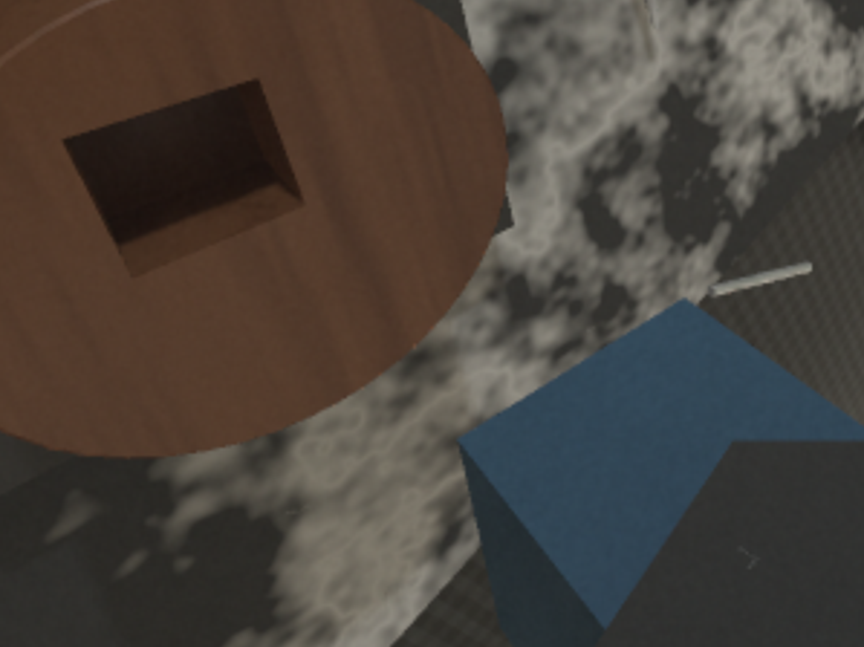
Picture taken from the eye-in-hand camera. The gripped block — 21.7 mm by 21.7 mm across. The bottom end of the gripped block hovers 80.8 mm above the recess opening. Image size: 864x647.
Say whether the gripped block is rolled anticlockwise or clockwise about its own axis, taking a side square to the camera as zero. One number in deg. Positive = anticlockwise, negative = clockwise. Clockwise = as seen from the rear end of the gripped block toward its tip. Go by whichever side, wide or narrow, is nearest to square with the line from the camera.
-23
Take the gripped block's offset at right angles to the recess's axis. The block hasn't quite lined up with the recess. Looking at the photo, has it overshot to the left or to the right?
It has overshot to the right.
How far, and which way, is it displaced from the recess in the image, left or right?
13 mm right
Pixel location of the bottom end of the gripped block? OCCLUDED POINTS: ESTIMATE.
[593, 452]
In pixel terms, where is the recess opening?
[196, 176]
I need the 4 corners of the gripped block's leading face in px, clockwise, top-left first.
[455, 436], [682, 295], [693, 464], [497, 623]
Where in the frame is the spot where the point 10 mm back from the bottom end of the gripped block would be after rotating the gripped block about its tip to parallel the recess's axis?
[665, 524]
